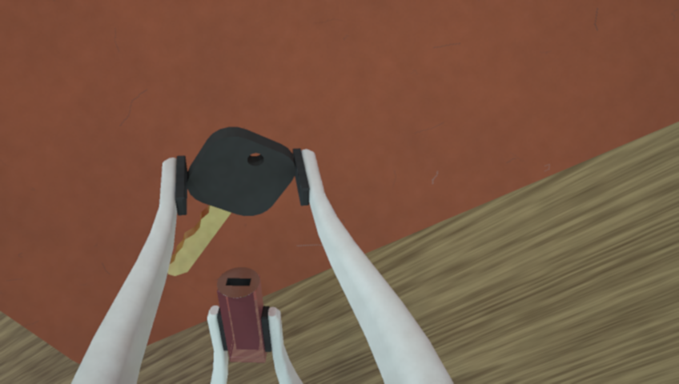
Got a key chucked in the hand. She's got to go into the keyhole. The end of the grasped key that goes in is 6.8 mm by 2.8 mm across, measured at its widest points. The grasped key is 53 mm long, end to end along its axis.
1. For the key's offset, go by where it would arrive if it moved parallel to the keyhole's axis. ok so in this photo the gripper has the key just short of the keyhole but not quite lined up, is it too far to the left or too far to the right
too far to the left
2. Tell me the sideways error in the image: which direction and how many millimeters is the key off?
Left, 18 mm
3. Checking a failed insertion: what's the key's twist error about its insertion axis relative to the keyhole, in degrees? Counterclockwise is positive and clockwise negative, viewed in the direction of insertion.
13.5°
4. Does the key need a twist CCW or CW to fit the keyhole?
It needs a 13.5° twist CW.
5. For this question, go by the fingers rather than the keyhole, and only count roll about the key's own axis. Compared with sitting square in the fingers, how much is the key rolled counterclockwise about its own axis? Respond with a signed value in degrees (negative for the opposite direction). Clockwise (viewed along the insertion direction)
-1.1
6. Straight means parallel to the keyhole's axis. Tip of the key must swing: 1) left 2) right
2
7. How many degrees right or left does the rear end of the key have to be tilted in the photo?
32.7° left.
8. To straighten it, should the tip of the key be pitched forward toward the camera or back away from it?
The tip should be pitched forward toward the camera.
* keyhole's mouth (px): x=238, y=282
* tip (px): x=171, y=271
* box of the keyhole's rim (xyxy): [225, 278, 251, 286]
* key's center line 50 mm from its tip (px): x=258, y=149
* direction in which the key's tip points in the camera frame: [-0.56, 0.66, 0.50]
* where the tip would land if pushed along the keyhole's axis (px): x=177, y=295
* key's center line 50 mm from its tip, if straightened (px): x=133, y=117
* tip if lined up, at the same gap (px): x=234, y=257
